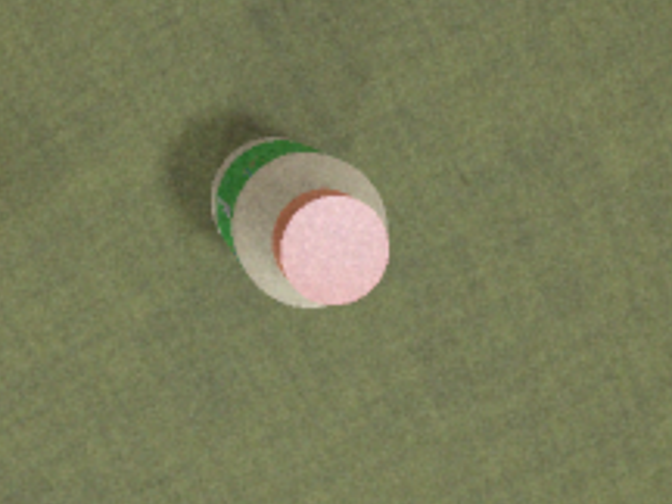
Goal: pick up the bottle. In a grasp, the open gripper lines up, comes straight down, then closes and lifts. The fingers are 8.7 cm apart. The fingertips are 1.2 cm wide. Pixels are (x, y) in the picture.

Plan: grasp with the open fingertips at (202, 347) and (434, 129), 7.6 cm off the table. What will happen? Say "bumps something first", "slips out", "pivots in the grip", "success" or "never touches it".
success
